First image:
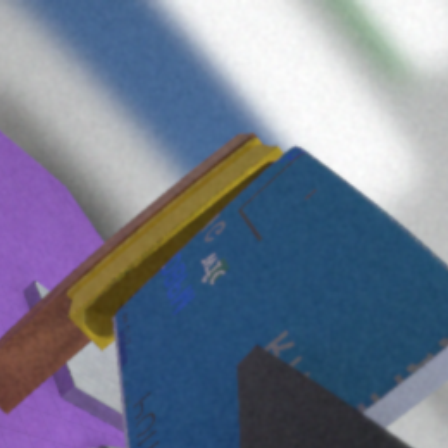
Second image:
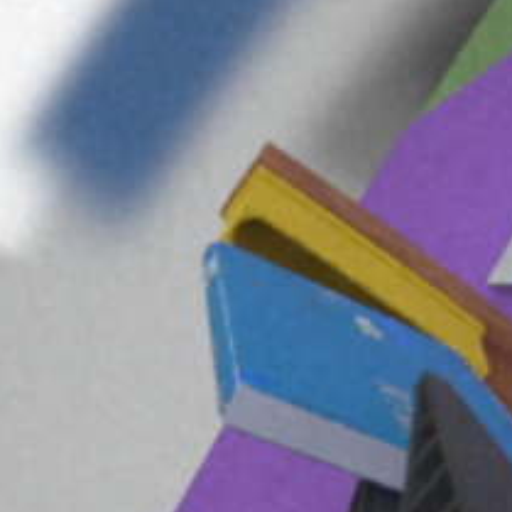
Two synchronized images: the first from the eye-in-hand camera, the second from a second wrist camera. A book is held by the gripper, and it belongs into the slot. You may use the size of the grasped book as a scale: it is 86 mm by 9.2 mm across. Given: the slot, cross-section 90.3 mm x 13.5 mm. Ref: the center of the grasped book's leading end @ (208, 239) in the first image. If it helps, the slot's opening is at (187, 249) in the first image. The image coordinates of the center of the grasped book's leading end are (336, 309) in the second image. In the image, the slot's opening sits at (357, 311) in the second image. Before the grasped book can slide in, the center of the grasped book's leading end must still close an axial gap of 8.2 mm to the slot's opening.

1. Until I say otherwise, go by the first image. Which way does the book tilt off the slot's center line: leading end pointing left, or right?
left

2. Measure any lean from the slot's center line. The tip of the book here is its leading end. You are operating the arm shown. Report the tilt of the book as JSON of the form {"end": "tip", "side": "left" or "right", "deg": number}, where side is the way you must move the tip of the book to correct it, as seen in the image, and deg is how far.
{"end": "tip", "side": "right", "deg": 3}

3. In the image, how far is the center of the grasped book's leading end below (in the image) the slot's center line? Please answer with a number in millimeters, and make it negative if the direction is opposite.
-5.2

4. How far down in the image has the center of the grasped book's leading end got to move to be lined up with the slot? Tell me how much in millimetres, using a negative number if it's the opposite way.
5.2

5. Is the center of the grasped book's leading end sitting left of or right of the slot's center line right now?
right

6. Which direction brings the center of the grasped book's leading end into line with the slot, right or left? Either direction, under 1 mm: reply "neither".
left

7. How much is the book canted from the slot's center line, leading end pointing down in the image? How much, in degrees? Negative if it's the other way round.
-14

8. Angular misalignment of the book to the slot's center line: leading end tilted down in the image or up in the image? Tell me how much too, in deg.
up, 14°

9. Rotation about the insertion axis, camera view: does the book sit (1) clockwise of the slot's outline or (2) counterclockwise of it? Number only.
2

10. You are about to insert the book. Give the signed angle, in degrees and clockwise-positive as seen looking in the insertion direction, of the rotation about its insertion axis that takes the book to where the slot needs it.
+8°
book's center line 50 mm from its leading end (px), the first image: (248, 320)
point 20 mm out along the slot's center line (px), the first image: (196, 262)
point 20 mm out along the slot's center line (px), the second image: (357, 340)
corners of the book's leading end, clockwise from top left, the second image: (213, 240), (455, 352), (444, 371), (202, 263)
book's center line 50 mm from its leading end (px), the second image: (376, 376)
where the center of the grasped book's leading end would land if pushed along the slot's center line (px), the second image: (337, 297)
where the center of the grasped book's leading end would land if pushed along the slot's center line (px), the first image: (204, 234)

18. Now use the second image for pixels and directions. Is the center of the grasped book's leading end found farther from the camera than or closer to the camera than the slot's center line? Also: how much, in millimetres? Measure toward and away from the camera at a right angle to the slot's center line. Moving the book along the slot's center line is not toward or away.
closer, 4.3 mm
